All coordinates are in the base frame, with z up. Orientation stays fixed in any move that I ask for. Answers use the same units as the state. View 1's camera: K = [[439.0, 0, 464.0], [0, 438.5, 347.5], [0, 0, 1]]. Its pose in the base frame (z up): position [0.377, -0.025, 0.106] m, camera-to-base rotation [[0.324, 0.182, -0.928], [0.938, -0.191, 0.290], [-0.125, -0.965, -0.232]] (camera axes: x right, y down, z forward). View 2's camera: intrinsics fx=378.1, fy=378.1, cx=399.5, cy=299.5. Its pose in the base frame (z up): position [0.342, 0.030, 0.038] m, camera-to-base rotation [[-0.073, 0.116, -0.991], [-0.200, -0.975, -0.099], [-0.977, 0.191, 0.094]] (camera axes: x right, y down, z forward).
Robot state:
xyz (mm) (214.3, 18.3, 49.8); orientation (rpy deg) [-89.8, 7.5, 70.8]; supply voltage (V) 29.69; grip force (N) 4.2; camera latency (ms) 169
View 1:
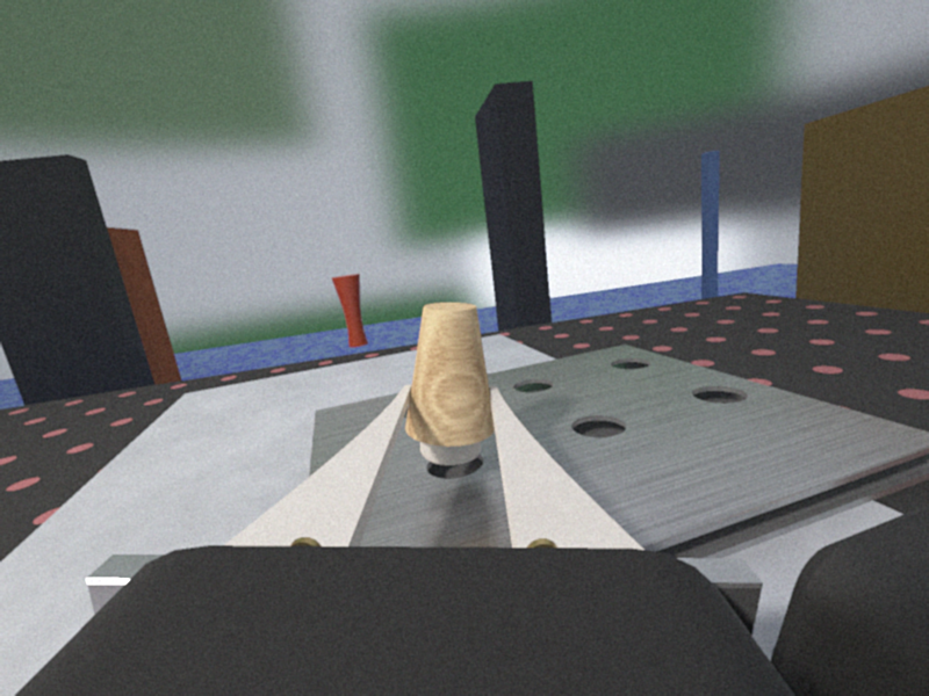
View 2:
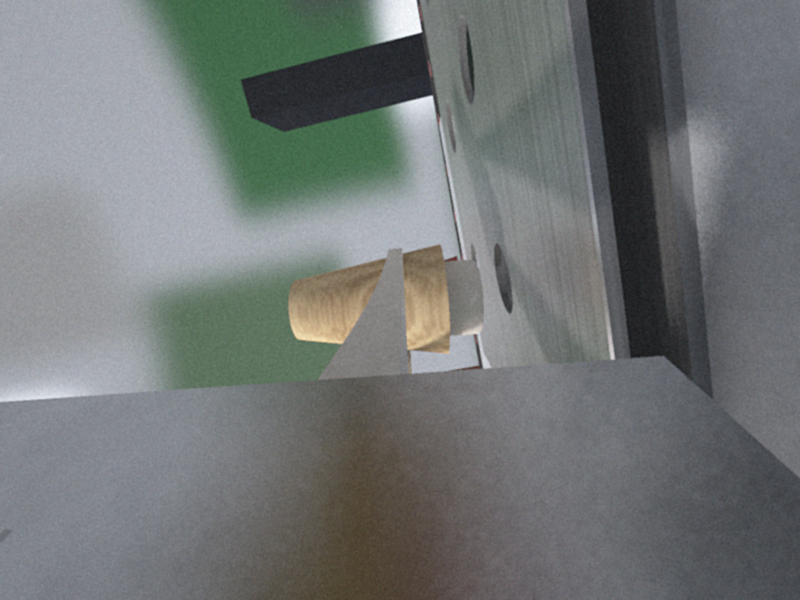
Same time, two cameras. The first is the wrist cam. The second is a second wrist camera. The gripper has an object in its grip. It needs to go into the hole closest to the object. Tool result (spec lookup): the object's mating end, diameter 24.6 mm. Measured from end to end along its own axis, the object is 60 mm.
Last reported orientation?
[-89.8, 7.5, 70.8]

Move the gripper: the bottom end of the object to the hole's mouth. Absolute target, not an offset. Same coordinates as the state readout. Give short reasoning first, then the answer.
Now at (214.3, 18.3, 49.8)
Move by (-8.8, 3.3, -10.8)
x: 214.3 - 8.8 = 205.5
y: 18.3 + 3.3 = 21.6
z: 49.8 - 10.8 = 39.0
Answer: (205.5, 21.6, 39.0)
